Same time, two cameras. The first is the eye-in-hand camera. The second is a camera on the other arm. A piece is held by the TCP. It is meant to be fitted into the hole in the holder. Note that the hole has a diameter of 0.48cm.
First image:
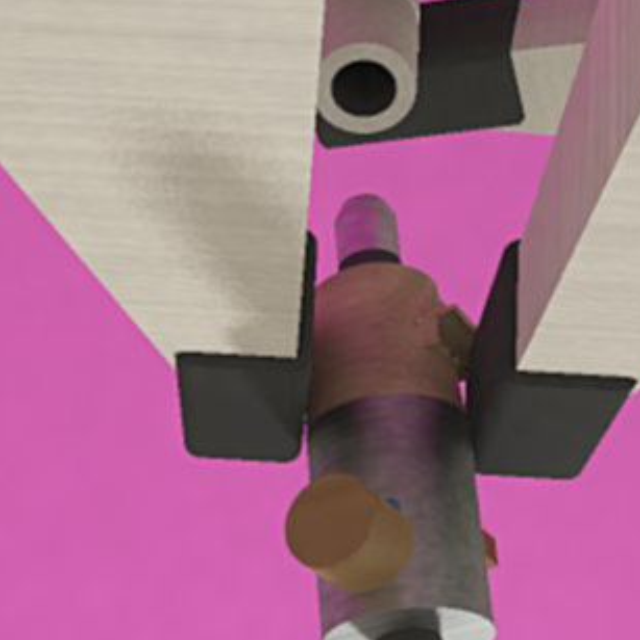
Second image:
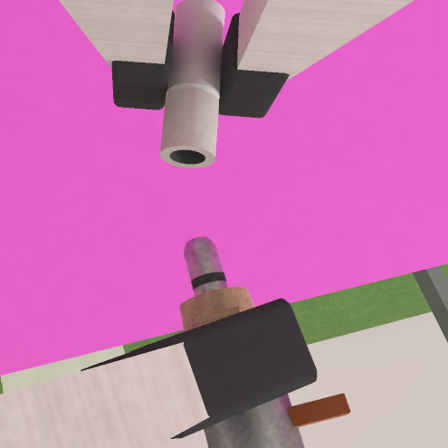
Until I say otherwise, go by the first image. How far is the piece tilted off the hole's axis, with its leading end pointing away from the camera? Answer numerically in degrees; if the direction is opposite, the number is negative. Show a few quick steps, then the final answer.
Leading end at (363, 207)
20 mm back along its center line: (390, 469)
If it were straight, that would be at (349, 408)
The difference has a component of 70.8 px further from the camera
At about 11.78 px/mm, that's 70.8 / 11.78 = 6.0 mm
Its back end leans asin(6.0 / 20) = 17° that way, so its leading end points nearer to the camera
Answer: -17
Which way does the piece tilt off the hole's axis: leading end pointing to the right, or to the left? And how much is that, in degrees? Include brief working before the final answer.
Leading end at (363, 207)
20 mm back along its center line: (390, 469)
If it were straight, that would be at (349, 408)
The difference has a component of 47.5 px to the right
At about 16.52 px/mm, that's 47.5 / 16.52 = 2.9 mm
Its back end leans asin(2.9 / 20) = 8° that way, so its leading end points to the left
Answer: 8° left
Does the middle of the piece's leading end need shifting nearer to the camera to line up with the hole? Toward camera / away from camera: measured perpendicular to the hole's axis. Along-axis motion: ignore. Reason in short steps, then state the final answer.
The first image: leading end at (363, 207), hole at (363, 88)
The second image: leading end at (197, 241), hole at (187, 157)
Let g be the gap along the axis, d the offset away from the first image's camera, and s the offset to the right in the first image
s ≈ 0.6 mm
In the first image it looks 7.7 mm out along the axis: 0.54 g + 0.84 d = 7.7
In the second image it looks 10.5 mm out along the axis: 0.92 g + 0.14 d - 0.37 s = 10.5
Solving: g = 11.4 mm, d = 1.9 mm
Answer: yes
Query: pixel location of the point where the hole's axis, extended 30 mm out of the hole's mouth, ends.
(341, 368)
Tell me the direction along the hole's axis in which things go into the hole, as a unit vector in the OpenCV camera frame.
[0.11, -0.72, 0.68]
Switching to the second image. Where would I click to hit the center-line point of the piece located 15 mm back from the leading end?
(231, 361)
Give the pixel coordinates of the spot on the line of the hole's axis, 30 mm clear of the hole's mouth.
(167, 395)
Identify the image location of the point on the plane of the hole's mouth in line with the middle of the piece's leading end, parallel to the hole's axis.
(203, 159)
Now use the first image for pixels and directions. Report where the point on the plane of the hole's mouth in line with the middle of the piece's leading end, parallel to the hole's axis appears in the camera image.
(370, 113)
